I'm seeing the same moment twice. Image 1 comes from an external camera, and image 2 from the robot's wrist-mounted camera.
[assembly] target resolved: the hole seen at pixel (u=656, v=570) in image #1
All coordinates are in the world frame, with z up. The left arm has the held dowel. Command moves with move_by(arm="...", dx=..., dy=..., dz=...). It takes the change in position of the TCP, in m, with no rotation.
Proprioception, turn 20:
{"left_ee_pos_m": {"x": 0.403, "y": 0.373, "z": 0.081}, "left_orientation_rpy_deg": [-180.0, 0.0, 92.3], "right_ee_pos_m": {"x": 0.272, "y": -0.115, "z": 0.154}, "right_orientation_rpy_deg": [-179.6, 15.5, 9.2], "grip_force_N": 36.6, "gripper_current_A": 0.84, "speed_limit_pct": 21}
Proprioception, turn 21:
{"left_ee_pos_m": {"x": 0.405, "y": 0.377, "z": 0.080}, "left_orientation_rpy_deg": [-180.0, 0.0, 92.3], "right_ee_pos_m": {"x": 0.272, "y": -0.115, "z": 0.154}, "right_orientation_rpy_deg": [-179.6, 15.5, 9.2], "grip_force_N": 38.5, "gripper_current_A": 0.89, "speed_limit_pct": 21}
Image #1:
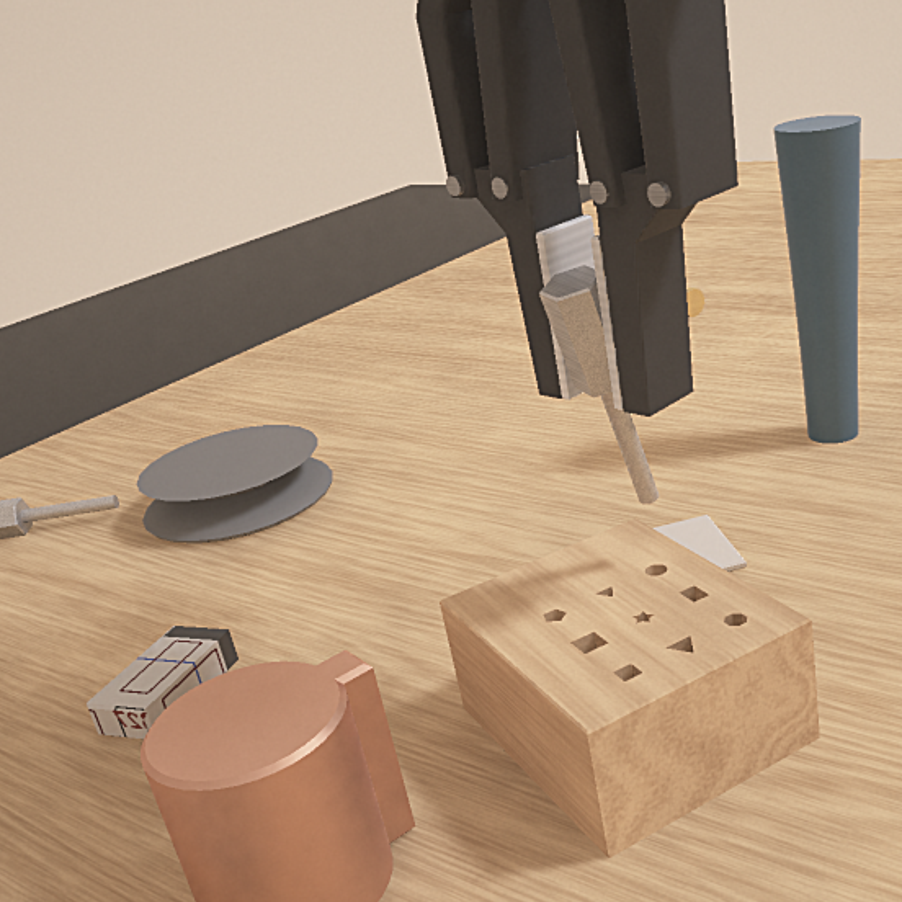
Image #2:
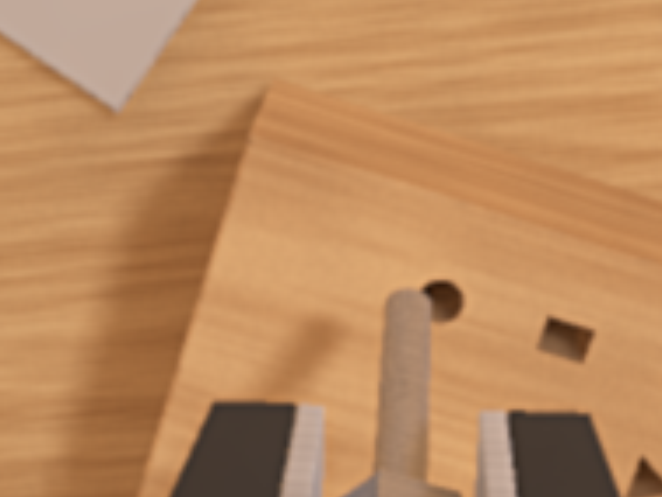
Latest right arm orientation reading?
[-179.6, 15.5, 9.2]

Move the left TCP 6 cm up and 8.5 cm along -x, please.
move_by(arm="left", dx=-0.085, dy=0.000, dz=0.060)

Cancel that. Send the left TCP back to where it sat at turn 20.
move_by(arm="left", dx=-0.002, dy=-0.004, dz=0.001)

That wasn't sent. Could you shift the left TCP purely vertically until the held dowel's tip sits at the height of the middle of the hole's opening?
move_by(arm="left", dx=0.000, dy=0.000, dz=-0.017)
